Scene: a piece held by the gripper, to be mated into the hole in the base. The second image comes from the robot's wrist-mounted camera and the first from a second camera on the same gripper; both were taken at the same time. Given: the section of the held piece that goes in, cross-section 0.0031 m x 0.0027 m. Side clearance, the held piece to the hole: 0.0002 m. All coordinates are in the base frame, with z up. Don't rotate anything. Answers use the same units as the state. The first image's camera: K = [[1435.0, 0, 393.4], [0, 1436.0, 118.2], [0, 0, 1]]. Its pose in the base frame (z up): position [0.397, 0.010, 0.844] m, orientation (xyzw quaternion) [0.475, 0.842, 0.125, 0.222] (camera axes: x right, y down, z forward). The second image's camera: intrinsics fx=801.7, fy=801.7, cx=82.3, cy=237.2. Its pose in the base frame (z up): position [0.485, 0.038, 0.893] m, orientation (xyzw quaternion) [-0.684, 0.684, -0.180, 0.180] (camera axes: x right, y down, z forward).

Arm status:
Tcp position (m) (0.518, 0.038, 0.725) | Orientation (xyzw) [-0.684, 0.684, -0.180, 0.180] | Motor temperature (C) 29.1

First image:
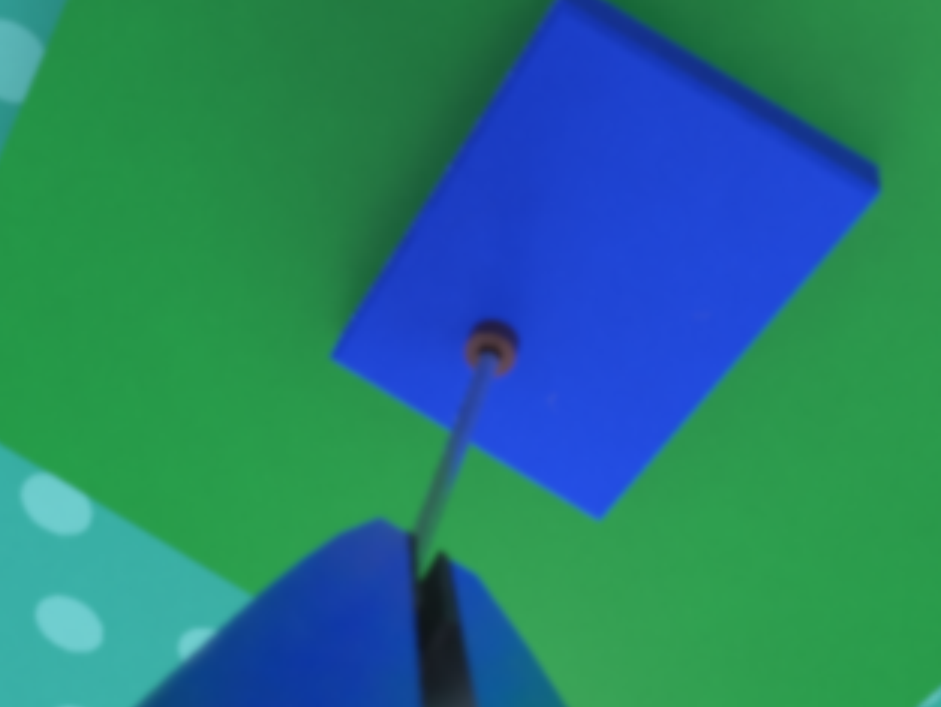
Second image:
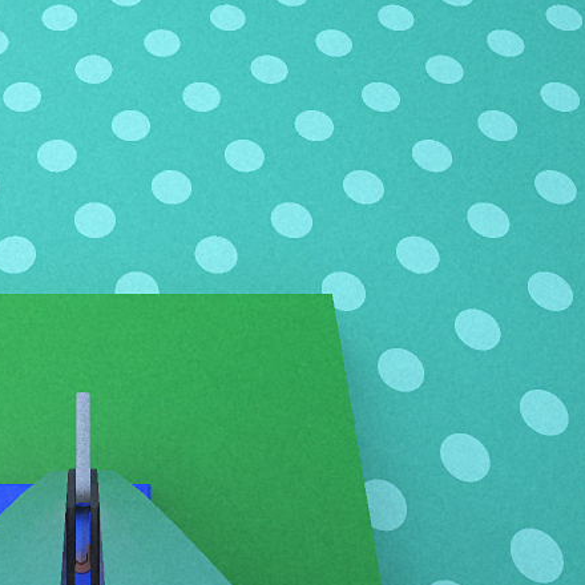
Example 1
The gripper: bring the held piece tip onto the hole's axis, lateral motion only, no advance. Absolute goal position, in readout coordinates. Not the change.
(0.518, 0.038, 0.725)
